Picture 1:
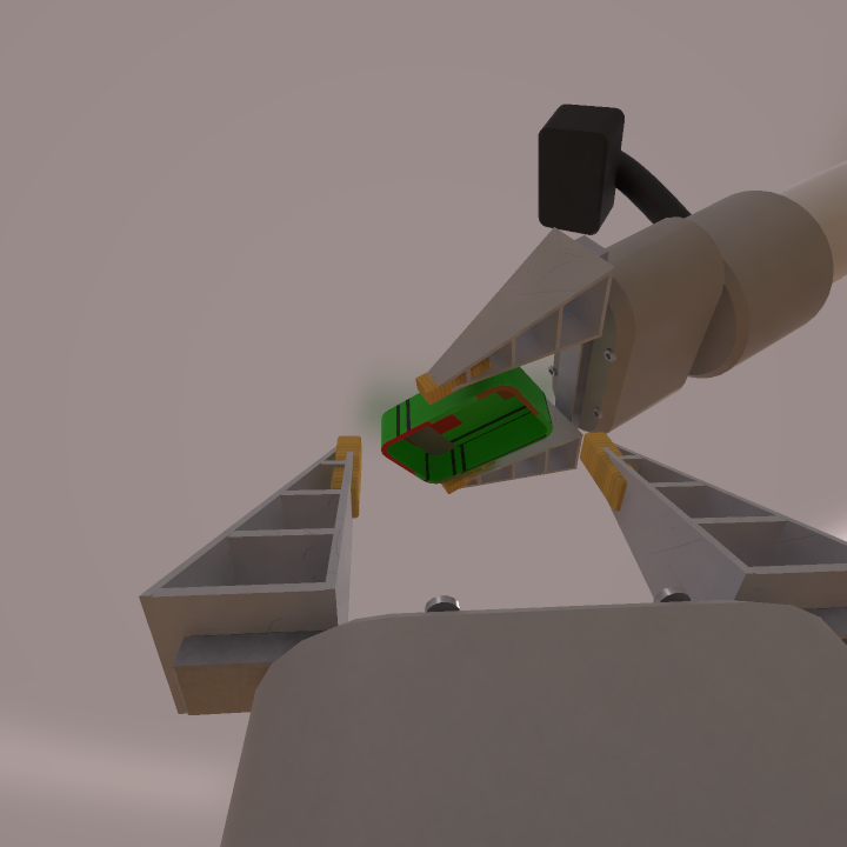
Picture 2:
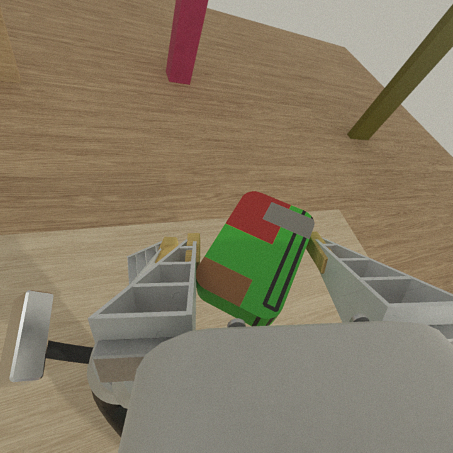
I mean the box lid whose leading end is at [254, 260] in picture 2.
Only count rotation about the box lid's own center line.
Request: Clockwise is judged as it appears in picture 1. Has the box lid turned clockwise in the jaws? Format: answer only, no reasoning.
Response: no
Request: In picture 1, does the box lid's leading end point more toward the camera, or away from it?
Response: toward
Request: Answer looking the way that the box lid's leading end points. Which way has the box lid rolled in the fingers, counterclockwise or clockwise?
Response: clockwise
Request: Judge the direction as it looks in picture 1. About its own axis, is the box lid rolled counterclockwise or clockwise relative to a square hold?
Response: counterclockwise
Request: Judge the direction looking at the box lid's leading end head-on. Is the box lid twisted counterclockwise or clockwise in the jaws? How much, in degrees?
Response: 29.9 degrees counterclockwise
